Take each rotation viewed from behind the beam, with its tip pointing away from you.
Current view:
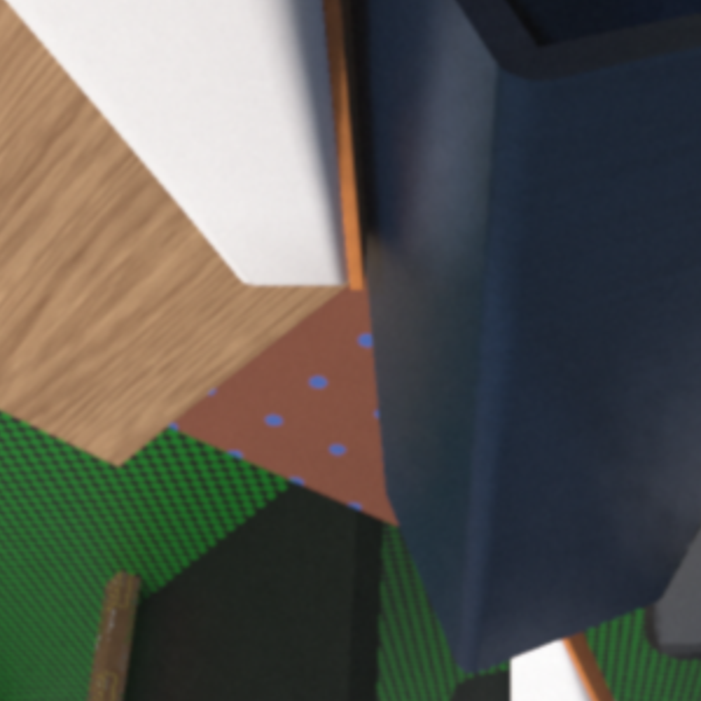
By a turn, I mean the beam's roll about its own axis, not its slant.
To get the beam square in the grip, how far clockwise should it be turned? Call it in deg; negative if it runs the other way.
22.0

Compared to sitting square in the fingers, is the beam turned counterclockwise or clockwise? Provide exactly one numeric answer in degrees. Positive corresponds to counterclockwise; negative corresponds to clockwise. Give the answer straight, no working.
22.0
